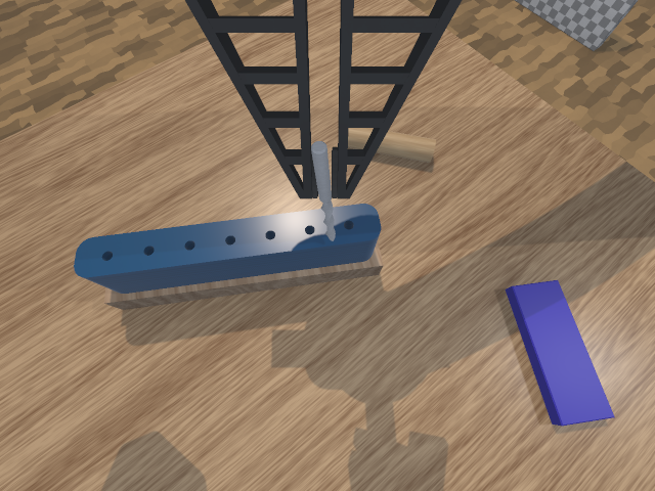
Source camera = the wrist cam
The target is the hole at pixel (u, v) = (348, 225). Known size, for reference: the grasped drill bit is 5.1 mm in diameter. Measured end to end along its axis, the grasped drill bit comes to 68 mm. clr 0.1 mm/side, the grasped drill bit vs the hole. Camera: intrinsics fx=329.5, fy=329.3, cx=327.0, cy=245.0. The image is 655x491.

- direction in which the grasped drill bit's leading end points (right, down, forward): [0.06, 0.39, 0.92]
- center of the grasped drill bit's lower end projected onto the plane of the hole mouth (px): (330, 241)
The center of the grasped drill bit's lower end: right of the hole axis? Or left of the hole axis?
left
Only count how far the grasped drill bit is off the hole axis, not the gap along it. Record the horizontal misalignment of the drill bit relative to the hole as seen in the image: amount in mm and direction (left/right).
8.7 mm left
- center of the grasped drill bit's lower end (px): (330, 237)
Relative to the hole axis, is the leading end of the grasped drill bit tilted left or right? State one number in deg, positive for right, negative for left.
4
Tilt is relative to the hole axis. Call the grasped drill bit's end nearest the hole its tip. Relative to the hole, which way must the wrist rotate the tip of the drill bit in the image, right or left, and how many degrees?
Left, 4 degrees
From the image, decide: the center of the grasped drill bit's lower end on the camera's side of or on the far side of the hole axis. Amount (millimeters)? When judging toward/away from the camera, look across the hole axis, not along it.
10.0 mm to the camera's side
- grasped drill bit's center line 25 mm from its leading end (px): (327, 213)
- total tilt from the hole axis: 4°
